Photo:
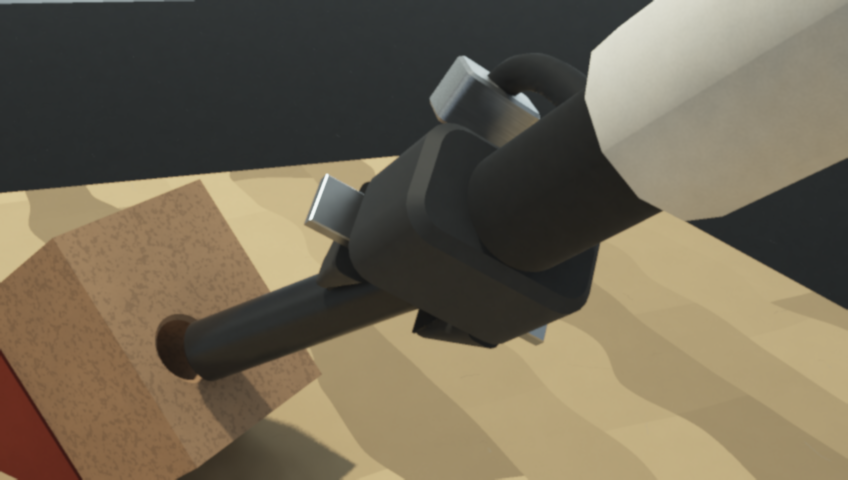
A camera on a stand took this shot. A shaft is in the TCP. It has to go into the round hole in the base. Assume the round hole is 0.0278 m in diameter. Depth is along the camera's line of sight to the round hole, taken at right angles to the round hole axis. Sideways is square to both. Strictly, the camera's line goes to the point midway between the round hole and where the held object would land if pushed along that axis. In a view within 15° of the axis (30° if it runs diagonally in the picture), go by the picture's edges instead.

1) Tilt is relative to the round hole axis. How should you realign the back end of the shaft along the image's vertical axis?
Tilt it up
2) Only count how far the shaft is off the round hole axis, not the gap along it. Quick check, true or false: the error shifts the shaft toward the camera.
False
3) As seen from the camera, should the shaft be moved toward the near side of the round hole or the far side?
near
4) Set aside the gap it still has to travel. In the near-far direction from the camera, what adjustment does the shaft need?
Move it nearer the camera.
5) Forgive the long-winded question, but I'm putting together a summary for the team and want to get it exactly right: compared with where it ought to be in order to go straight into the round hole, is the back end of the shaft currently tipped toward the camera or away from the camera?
Away
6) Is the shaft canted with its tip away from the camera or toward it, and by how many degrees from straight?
Tip toward the camera, 11°
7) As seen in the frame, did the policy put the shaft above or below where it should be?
Below
